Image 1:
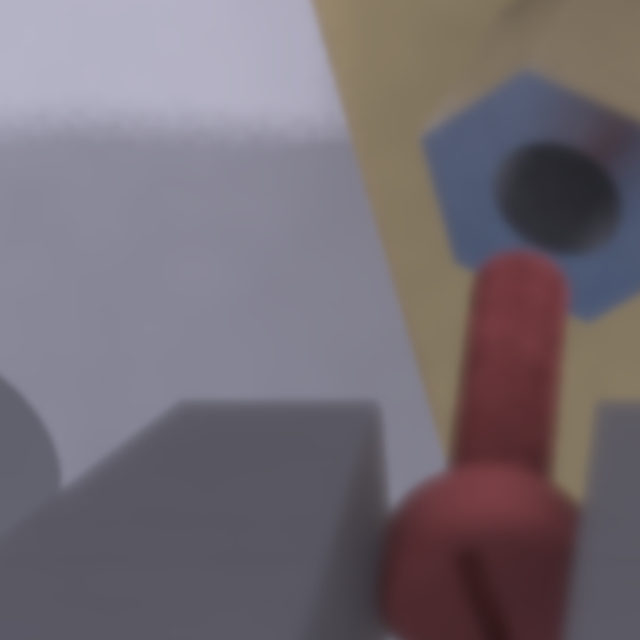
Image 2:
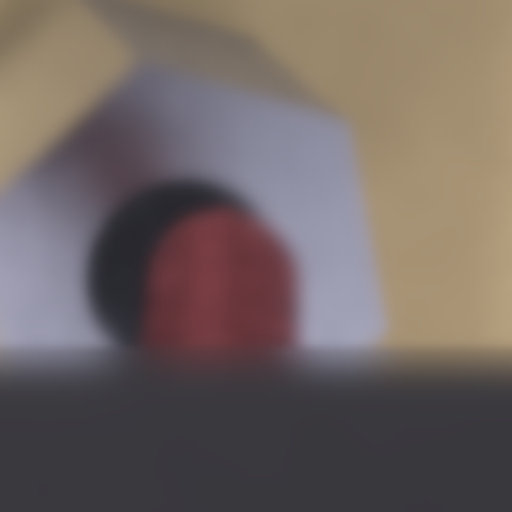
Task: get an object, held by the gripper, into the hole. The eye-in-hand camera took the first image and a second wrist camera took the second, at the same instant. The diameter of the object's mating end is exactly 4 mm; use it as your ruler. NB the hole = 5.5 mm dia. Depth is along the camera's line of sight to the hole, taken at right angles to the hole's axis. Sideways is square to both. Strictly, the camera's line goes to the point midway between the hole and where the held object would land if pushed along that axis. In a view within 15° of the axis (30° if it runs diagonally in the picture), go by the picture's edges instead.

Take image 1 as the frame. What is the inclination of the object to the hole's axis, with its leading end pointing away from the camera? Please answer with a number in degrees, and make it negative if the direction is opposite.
+9
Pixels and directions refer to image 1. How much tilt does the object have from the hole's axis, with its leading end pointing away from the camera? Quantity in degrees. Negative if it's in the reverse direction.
+9
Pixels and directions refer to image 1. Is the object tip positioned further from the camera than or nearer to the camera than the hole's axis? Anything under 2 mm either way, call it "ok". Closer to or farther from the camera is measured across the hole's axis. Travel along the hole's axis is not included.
ok
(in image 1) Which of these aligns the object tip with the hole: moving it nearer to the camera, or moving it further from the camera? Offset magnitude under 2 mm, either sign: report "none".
none
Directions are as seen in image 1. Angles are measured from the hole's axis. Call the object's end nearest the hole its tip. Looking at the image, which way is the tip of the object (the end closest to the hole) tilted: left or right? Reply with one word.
left
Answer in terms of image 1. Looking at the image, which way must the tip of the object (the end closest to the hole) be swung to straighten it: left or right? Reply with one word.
right
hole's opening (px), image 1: [557, 199]
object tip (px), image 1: [520, 290]
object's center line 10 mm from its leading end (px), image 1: [504, 438]
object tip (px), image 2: [226, 280]
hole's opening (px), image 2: [182, 275]
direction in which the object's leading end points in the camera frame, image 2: [0.00, -0.34, 0.94]
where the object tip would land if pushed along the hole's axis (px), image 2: [184, 232]
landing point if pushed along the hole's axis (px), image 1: [556, 223]
